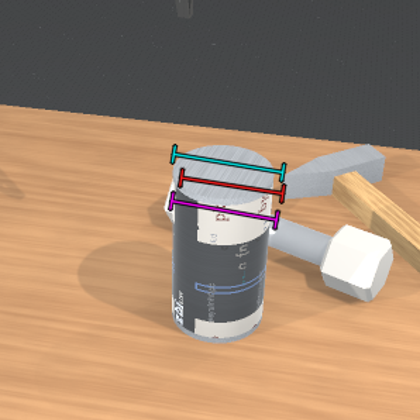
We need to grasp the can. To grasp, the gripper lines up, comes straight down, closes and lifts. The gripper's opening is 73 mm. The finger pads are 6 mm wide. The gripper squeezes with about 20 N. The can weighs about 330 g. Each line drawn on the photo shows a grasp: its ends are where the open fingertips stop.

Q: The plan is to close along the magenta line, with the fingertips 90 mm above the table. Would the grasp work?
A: Yes.
